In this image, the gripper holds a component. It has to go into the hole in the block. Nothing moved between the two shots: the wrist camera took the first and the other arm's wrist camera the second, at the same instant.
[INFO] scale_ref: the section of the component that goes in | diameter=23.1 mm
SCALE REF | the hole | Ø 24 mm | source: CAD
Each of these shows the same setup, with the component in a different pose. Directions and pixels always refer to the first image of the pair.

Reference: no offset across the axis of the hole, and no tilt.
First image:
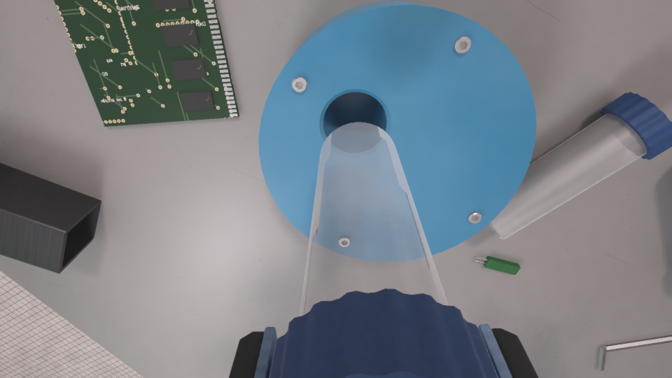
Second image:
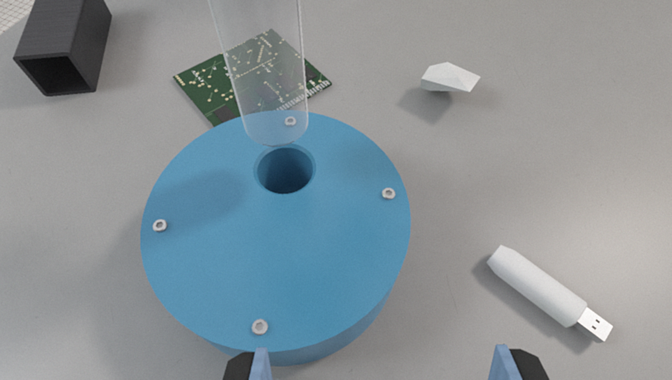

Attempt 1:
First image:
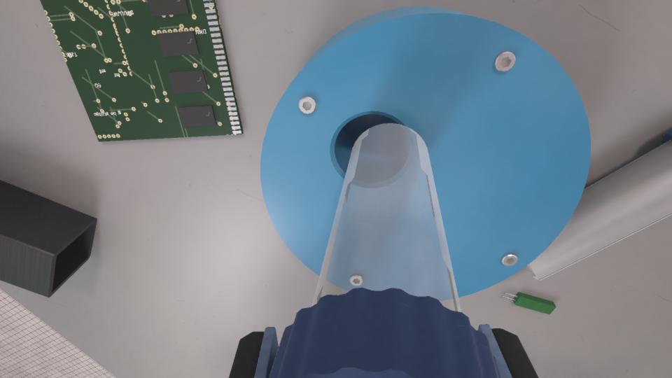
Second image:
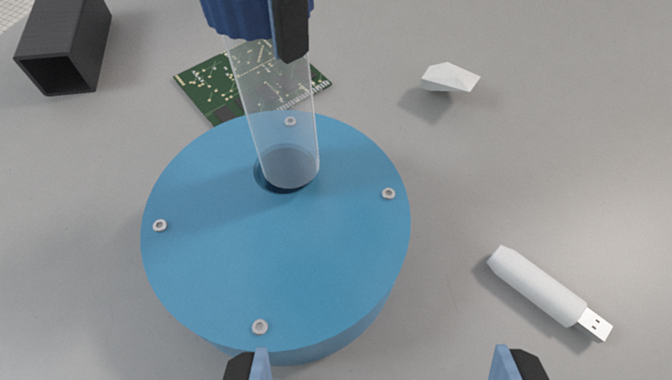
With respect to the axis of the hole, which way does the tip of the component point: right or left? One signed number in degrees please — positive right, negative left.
4.0
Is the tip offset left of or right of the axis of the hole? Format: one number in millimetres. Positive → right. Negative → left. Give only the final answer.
5.1
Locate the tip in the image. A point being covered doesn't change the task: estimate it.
(389, 158)
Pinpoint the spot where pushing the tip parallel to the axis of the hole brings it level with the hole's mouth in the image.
(387, 149)

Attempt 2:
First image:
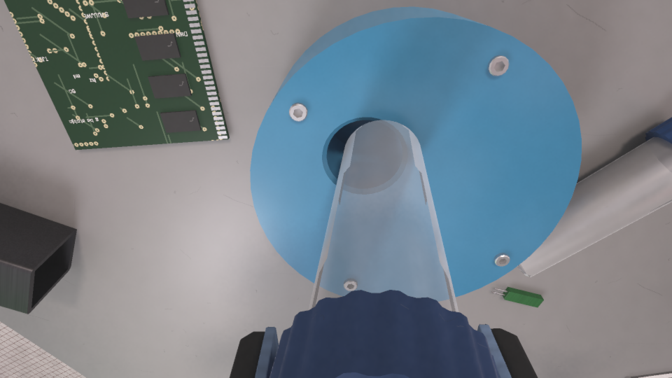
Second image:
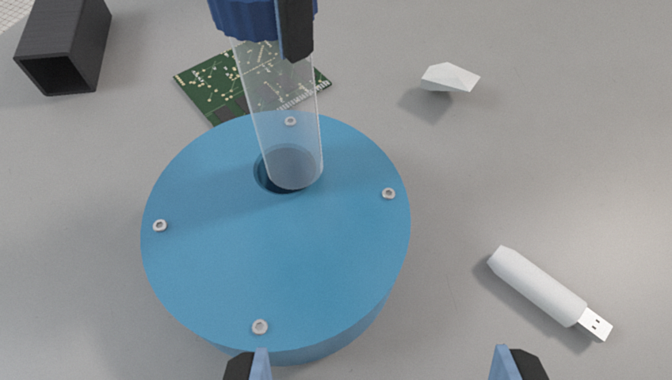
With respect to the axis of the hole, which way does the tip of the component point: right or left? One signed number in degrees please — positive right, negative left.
5.3
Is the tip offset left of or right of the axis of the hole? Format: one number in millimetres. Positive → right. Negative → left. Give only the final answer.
5.4
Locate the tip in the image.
(382, 155)
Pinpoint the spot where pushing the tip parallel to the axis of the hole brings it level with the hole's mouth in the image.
(381, 150)

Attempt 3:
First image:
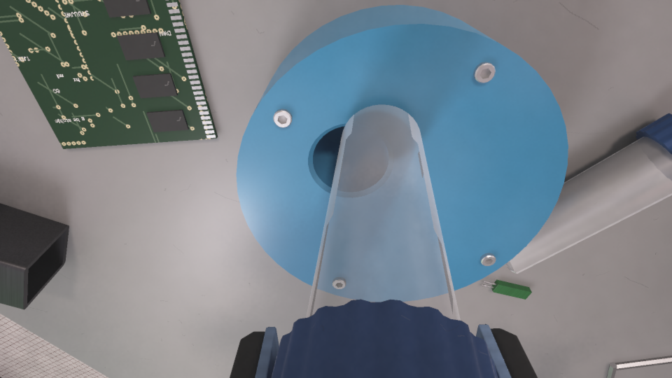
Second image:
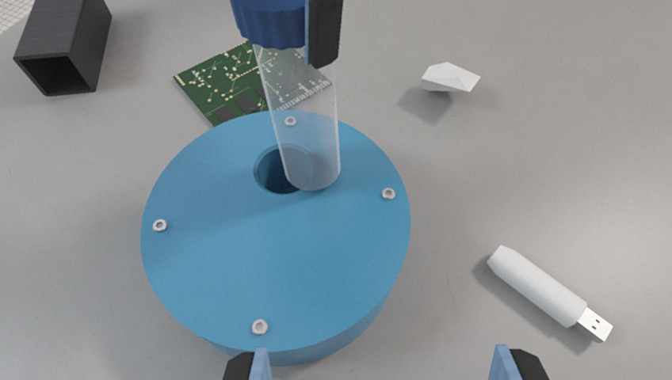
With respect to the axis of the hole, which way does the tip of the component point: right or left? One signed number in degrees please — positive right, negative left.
5.2
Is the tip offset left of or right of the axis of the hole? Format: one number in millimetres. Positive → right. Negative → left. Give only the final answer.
9.8
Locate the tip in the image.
(380, 140)
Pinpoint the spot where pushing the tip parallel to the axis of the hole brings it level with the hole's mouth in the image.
(380, 137)

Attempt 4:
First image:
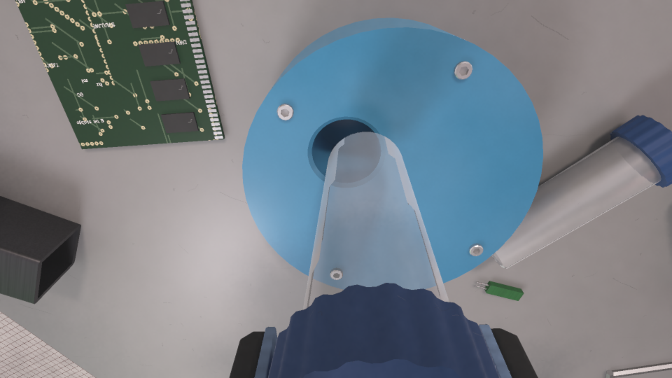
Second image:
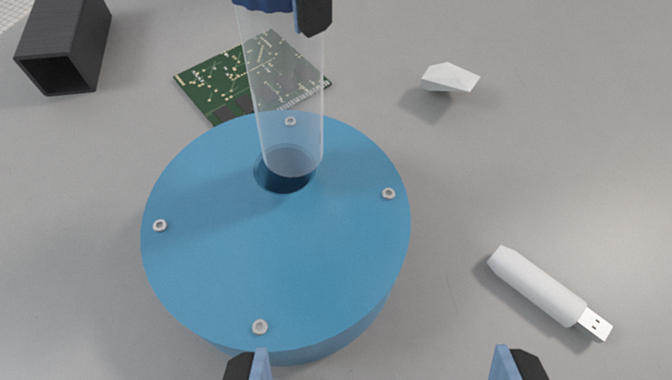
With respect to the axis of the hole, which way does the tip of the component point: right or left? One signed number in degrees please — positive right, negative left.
1.5
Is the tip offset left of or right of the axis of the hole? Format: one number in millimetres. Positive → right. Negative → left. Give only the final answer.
5.7
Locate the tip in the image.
(365, 167)
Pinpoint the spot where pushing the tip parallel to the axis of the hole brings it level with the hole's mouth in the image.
(362, 148)
